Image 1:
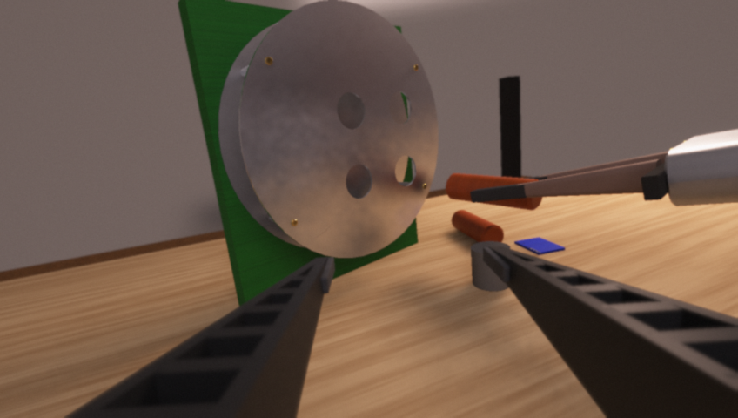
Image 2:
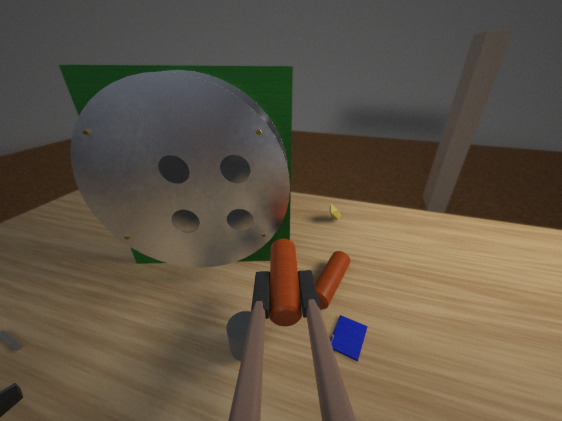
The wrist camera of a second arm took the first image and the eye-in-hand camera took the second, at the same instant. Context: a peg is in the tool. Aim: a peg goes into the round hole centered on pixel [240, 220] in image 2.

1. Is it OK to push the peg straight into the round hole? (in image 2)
No. Swing the peg's rear end 3 degrees toward the viewer, pivoting on its tip. Shift the peg 37.7 mm to the left and 13.5 mm toward the viewer. Then slide it straight in.

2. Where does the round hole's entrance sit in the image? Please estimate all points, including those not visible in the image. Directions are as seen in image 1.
[406, 171]

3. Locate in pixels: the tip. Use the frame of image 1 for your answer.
[452, 186]

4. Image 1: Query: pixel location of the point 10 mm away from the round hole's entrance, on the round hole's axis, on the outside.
[416, 171]

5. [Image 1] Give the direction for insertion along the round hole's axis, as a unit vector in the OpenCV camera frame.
[-0.66, -0.09, 0.75]

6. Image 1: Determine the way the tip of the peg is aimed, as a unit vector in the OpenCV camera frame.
[-0.66, -0.14, 0.74]

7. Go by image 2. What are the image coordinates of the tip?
[283, 246]

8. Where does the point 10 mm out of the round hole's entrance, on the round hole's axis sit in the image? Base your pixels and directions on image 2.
[238, 227]

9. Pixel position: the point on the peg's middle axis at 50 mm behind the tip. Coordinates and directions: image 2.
[284, 295]

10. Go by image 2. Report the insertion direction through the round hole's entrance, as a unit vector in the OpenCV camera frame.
[-0.04, -0.51, 0.86]

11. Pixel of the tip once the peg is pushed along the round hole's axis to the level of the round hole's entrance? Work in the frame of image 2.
[282, 236]

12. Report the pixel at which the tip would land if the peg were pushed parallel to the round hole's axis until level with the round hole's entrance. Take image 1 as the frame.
[437, 185]

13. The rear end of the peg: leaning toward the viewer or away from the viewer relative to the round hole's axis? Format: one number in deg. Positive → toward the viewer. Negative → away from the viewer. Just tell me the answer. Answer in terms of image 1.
0
